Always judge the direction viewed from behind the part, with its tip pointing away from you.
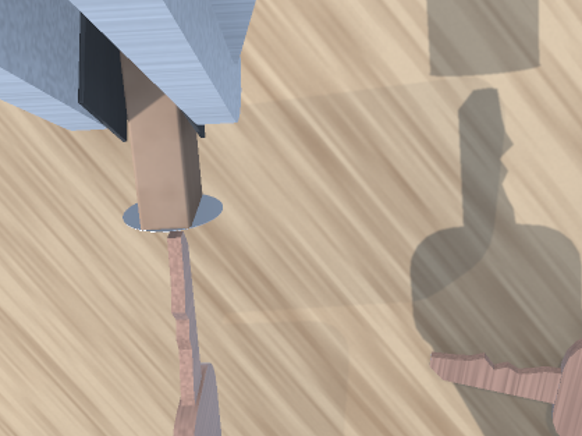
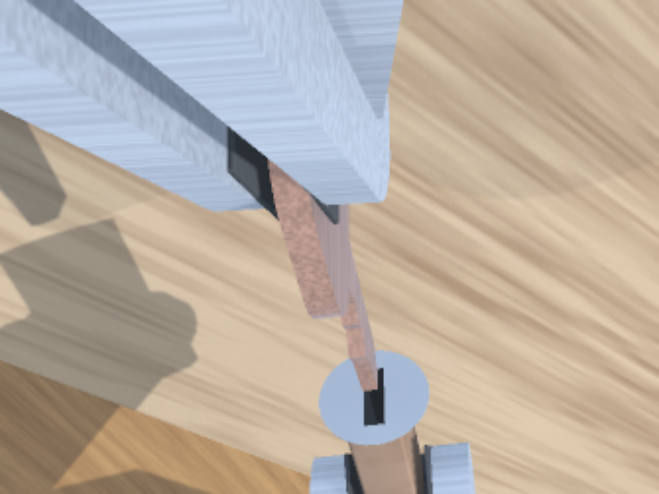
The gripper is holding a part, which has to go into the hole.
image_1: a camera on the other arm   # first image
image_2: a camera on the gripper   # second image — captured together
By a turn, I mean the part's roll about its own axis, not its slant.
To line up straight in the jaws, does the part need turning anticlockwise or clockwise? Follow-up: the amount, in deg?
Clockwise, 4 deg
